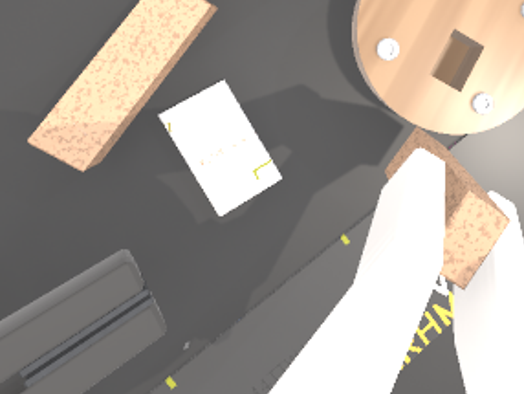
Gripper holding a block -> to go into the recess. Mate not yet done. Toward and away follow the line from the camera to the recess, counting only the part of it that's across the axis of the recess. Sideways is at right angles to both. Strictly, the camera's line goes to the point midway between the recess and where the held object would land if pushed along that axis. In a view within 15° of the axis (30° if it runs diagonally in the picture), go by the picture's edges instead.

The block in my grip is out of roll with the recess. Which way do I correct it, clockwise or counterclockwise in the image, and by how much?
Counterclockwise, by 7°.
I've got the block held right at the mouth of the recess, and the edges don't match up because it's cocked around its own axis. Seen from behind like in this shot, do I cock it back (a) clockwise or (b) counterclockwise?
b
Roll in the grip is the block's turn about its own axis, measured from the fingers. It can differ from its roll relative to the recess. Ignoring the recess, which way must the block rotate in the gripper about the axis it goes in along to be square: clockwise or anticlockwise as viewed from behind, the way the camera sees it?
anticlockwise
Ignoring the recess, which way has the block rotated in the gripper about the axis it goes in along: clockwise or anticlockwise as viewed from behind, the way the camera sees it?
clockwise
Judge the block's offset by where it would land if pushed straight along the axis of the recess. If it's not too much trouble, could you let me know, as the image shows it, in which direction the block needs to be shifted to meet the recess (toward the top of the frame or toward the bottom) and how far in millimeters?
Toward the top of the frame, 30 mm
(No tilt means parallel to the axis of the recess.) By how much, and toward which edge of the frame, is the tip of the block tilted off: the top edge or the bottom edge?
5° toward the top edge
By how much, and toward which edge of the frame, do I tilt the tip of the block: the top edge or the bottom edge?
5° toward the bottom edge
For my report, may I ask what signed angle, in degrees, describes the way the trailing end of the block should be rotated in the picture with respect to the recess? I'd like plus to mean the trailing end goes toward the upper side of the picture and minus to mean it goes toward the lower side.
+5°
